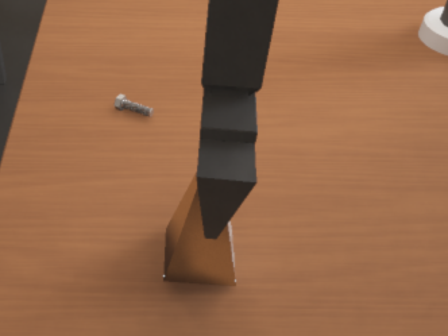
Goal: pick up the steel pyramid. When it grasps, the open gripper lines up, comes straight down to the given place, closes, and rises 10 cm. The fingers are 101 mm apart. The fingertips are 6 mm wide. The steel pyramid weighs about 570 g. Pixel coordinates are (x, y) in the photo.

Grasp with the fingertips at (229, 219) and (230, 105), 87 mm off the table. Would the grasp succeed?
No.
